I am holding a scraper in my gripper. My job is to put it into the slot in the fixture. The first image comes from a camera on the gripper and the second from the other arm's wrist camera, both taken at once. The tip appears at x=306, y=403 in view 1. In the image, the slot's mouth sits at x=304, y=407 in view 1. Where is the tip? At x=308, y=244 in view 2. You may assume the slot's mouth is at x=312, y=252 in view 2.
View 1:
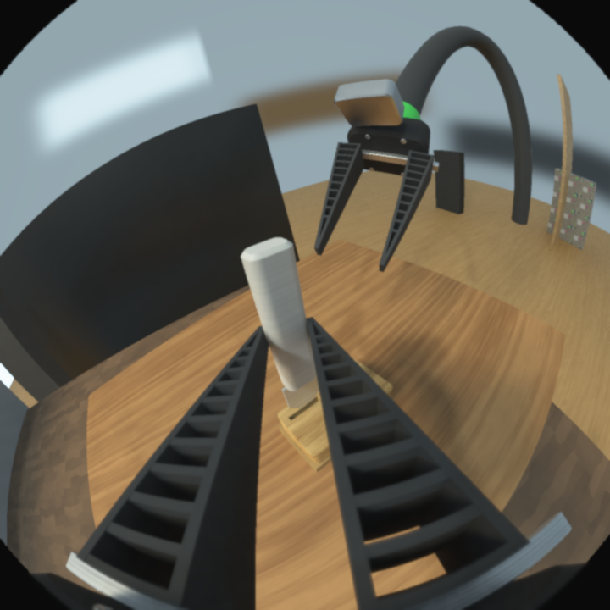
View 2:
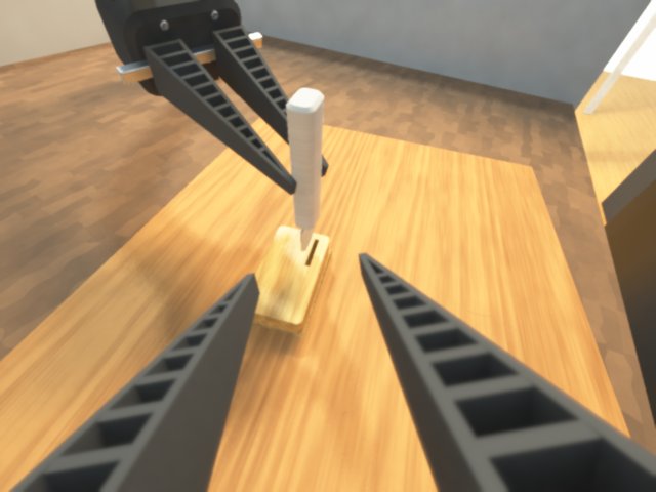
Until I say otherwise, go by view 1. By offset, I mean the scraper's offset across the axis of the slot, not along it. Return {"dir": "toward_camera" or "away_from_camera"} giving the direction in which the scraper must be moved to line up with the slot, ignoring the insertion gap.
{"dir": "away_from_camera"}
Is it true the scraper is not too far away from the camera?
Yes
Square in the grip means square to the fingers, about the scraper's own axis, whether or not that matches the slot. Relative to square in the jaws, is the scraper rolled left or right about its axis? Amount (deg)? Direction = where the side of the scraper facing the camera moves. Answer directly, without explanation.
Right, 29.0°
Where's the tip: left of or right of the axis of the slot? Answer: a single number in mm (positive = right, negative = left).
2.2
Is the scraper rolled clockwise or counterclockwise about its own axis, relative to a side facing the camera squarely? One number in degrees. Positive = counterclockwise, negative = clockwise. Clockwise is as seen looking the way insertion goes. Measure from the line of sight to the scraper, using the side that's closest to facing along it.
22.2
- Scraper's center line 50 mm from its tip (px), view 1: x=294, y=359
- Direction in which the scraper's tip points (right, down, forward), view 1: [0.15, 0.81, 0.57]
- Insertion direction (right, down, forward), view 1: [0.15, 0.81, 0.57]
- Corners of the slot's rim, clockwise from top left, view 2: x=314, y=239, x=318, y=239, x=309, y=266, x=305, y=264
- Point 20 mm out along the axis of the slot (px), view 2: x=312, y=237
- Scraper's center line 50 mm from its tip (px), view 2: x=307, y=200
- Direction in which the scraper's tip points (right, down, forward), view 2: [-0.04, 0.60, 0.80]
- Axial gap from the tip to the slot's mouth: 10.0 mm
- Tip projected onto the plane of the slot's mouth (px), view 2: x=308, y=251
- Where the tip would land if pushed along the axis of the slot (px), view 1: x=308, y=410
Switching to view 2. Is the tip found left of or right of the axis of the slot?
Left
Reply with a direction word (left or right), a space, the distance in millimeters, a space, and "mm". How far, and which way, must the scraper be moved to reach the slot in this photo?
right 3.4 mm
